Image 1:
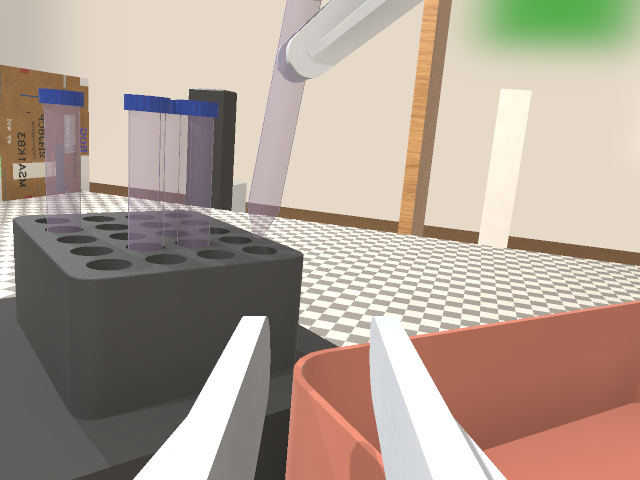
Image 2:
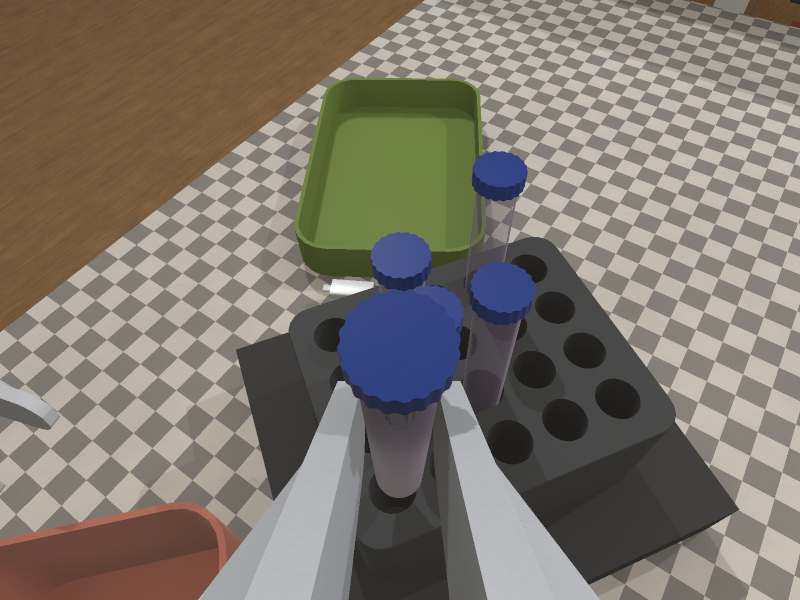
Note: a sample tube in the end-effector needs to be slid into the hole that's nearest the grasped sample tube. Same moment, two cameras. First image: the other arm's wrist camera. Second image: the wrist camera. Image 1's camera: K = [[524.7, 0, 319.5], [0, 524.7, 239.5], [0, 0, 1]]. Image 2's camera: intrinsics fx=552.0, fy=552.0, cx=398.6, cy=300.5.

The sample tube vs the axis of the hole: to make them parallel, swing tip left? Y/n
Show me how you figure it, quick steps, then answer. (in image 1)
Tip at (257, 237)
50 mm back along its center line: (279, 124)
If it were straight, that would be at (264, 122)
The difference has a component of 15.5 px right
At about 2.35 px/mm, that's 15.5 / 2.35 = 6.6 mm
Its rear end leans asin(6.6 / 50) = 8° that way, so its tip points left
Answer: No

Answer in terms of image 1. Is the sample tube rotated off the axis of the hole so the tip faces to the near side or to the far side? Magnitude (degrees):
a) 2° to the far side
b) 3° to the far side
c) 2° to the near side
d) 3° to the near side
d

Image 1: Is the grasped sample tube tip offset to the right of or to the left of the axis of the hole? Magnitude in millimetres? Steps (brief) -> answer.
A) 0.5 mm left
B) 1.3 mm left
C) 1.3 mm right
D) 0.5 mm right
Tip at (257, 237), hole at (260, 250)
Gap along the axis ≈ 5.4 mm
Pushed straight in, it lands at (257, 249)
Its miss has a component of 3.0 px left
Scale that way ≈ 2.27 px/mm
Offset = 3.0 / 2.27 = 1.3 mm
Answer: B

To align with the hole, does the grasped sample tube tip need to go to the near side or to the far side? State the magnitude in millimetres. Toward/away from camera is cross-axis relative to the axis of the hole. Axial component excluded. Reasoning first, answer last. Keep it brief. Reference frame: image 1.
Image 1: tip at (257, 237), hole at (260, 250)
Image 2: tip at (399, 480), hole at (392, 488)
Let g be the gap along the axis, d the offset away from image 1's camera, and s the offset to the right in image 1
s ≈ -1.3 mm
In image 1 it looks 5.7 mm out along the axis: 0.97 g + 0.23 d = 5.7
In image 2 it looks 2.4 mm across the axis (right is positive): 0.95 d - 0.33 s = 2.4
Solving: g = 5.4 mm, d = 2.1 mm
Answer: Near side, 2.1 mm
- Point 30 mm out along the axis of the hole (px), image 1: (264, 182)
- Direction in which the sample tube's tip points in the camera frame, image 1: [-0.21, 0.97, 0.14]
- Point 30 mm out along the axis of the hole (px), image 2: (388, 456)
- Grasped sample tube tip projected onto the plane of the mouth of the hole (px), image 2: (399, 486)
